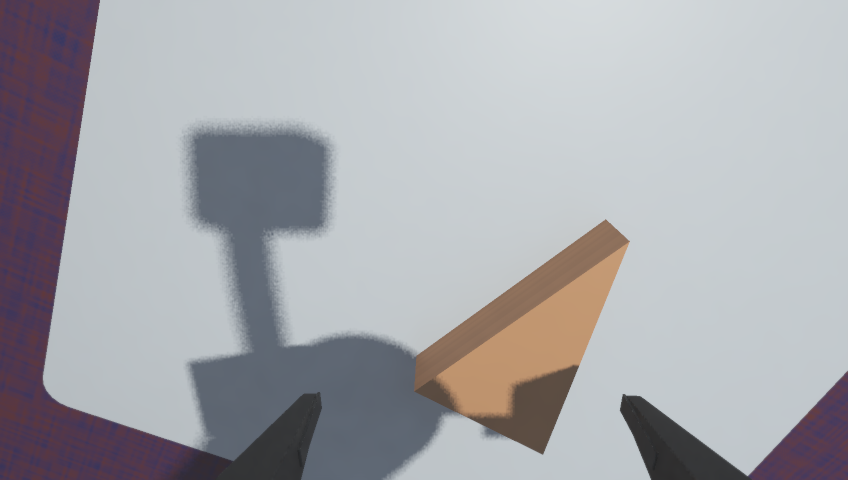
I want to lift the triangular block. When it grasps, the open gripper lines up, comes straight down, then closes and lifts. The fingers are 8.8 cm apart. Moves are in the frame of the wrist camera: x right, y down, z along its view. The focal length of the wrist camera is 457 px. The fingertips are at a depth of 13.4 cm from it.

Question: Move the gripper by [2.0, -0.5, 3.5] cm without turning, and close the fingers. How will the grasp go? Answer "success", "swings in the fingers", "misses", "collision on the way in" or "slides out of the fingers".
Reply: success
